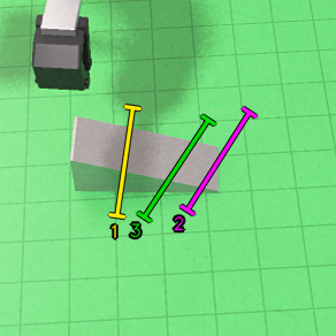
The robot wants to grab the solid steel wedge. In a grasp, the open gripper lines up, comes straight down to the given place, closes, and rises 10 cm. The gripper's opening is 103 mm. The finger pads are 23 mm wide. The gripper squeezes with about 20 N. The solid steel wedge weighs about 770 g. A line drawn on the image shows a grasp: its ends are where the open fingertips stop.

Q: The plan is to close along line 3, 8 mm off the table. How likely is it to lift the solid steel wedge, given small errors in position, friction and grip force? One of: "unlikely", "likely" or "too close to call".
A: unlikely
